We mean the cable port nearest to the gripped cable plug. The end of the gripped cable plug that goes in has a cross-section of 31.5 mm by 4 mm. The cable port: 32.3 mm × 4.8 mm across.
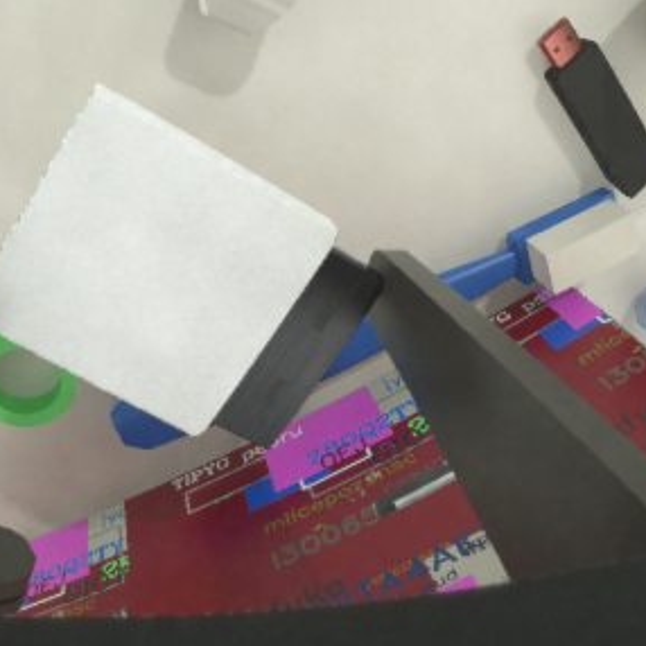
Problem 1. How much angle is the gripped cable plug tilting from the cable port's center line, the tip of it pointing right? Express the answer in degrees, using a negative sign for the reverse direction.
31.2
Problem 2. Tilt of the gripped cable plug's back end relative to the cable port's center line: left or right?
Left
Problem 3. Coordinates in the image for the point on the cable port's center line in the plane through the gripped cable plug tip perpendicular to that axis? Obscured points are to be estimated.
(394, 314)
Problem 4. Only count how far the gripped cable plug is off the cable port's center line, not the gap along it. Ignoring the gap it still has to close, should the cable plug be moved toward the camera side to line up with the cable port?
No
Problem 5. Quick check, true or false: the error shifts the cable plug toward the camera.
True
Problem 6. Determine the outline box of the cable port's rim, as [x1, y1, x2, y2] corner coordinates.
[371, 414, 544, 519]
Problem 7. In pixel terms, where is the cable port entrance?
(458, 467)
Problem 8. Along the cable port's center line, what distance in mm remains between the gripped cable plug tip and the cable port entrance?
34.4 mm
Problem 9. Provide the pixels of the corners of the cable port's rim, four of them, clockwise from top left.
(371, 502), (533, 414), (544, 428), (378, 519)
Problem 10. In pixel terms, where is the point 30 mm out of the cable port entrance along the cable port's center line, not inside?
(403, 335)
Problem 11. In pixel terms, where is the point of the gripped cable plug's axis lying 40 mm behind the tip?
(89, 234)
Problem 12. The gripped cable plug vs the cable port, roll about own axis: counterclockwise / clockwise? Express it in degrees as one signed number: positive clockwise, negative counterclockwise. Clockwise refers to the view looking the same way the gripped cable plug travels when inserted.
-0.8
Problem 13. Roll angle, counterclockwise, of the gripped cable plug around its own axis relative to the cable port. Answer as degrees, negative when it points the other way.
0.8
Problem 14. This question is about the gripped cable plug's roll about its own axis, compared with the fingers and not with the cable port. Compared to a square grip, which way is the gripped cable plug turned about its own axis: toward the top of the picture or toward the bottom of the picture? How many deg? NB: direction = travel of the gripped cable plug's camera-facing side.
Down, 3.3°
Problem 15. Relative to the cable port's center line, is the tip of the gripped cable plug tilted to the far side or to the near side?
Near side
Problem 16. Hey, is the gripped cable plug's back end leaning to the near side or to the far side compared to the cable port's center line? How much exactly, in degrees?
Far side, 1.8°
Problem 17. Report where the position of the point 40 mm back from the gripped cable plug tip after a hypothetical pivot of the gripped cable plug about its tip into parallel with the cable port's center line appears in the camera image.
(206, 132)
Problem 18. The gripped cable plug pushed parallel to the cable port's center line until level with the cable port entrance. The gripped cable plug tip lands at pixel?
(398, 514)
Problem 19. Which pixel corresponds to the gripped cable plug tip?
(325, 364)
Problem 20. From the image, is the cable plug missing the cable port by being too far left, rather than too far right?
Yes
